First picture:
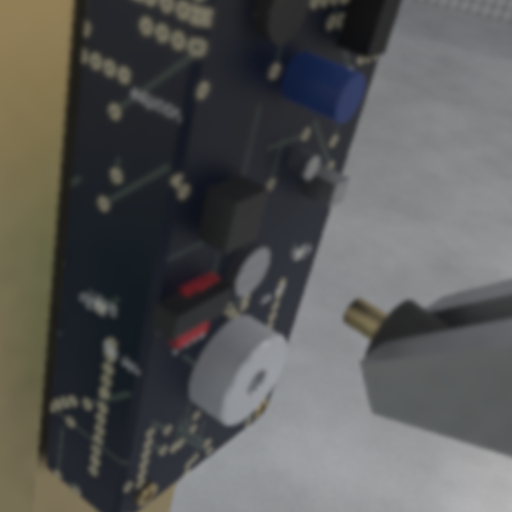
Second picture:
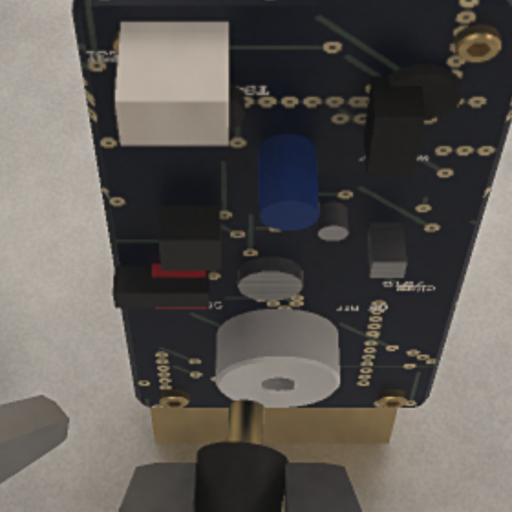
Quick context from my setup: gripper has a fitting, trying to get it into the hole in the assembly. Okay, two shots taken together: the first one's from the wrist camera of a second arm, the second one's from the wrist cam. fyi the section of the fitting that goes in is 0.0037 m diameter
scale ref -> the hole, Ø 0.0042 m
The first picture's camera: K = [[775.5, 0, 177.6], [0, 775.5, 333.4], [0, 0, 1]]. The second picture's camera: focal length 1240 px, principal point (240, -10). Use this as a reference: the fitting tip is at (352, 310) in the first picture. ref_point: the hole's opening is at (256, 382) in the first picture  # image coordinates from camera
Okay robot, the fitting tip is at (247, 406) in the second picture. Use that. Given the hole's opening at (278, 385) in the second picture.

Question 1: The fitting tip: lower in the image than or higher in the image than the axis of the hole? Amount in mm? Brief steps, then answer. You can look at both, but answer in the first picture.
Tip at (352, 310), hole at (256, 382)
Gap along the axis ≈ 11.0 mm
Pushed straight in, it lands at (277, 267)
Its miss has a component of 108.1 px toward the top of the picture
Scale that way ≈ 7.51 px/mm
Offset = 108.1 / 7.51 = 14.4 mm
So: Higher, 14.4 mm

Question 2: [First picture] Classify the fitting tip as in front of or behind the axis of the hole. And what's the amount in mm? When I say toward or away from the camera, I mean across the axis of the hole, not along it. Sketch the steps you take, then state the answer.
The first picture: tip at (352, 310), hole at (256, 382)
The second picture: tip at (247, 406), hole at (278, 385)
Let g be the gap along the axis, d the offset away from the first picture's camera, and s the offset downward in the first picture
s ≈ -14.4 mm
In the first picture it looks 4.6 mm out along the axis: 0.94 g + 0.34 d + 0.02 s = 4.6
In the second picture it looks -3.2 mm across the axis (right is positive): 0.77 d - 0.64 s = -3.2
Solving: g = 11.0 mm, d = -16.1 mm
So: In front, 16.1 mm

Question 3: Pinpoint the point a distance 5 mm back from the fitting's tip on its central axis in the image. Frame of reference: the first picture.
(387, 332)

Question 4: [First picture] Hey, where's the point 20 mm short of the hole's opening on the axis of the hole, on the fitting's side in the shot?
(376, 461)

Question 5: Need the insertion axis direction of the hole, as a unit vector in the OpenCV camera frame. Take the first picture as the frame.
[-0.75, -0.50, 0.44]

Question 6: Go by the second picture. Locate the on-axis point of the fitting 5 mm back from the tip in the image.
(242, 455)

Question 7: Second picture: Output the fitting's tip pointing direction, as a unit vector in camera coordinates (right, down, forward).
[0.09, -0.76, 0.64]

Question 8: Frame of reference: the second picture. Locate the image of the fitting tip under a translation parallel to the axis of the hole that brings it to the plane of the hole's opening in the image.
(246, 306)

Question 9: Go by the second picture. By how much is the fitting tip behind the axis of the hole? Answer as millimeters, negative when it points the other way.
-21.3
